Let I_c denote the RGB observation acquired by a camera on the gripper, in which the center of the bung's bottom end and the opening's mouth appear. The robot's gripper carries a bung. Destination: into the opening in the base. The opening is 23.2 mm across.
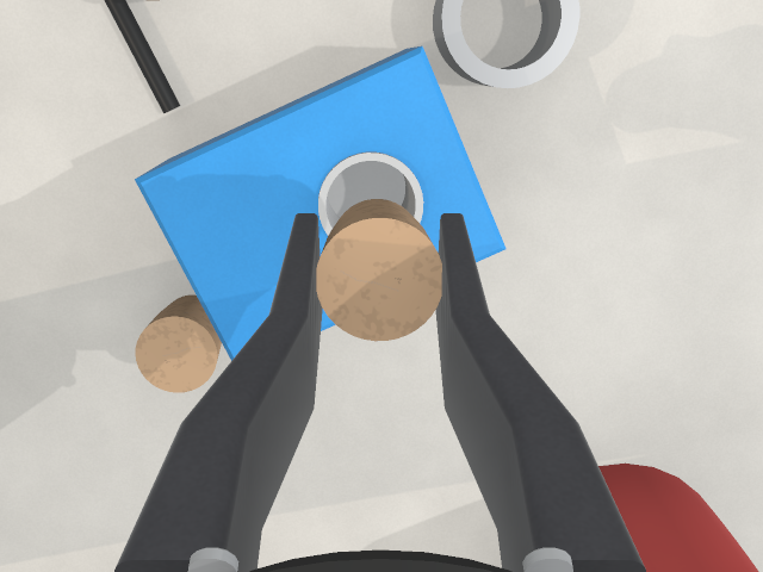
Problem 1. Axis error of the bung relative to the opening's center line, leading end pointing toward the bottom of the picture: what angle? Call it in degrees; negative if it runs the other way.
-1

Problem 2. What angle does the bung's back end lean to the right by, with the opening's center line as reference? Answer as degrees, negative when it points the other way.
-2

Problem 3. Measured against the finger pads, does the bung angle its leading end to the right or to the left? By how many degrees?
left, 1°

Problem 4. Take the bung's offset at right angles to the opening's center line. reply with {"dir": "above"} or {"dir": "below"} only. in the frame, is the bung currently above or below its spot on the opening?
{"dir": "below"}

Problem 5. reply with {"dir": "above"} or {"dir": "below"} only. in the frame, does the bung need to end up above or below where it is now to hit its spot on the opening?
{"dir": "above"}

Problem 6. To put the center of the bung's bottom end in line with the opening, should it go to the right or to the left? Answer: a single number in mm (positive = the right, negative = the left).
0
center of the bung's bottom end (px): (376, 242)
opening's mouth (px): (370, 205)
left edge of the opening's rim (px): (325, 206)
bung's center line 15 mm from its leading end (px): (378, 259)
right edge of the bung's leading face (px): (420, 242)
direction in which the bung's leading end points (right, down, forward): [-0.02, -0.29, 0.96]
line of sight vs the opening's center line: 10°
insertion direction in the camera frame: [-0.05, -0.26, 0.96]

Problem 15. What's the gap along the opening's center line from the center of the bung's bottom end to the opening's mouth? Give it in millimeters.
Can't tell exactly from nearly end-on: probably 21 to 43 mm. A look from the side would settle it.
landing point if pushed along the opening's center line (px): (369, 214)
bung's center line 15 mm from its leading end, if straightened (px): (380, 258)
